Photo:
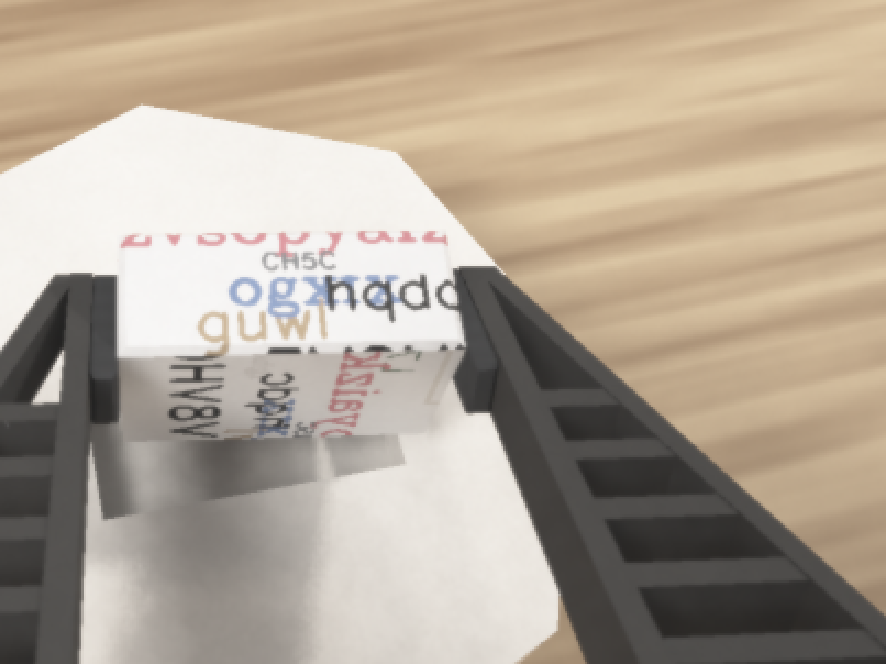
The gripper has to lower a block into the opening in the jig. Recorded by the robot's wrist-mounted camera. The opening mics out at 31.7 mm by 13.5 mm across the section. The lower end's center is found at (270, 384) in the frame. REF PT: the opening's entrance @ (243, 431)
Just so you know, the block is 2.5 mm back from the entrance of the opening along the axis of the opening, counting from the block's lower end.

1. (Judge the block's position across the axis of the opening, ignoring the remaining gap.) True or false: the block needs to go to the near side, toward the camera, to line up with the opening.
True
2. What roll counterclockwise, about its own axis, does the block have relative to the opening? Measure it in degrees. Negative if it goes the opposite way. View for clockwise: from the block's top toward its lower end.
-9
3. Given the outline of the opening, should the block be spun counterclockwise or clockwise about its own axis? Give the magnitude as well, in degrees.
Counterclockwise, 9°
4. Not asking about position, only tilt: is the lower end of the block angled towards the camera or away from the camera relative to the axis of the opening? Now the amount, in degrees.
0°
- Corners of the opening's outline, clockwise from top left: (83, 398), (372, 349), (406, 464), (102, 520)
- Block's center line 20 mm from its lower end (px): (288, 290)
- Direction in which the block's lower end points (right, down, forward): [-0.06, 0.52, 0.85]
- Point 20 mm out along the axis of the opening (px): (257, 344)
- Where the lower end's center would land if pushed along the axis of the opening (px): (268, 394)
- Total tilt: 0°
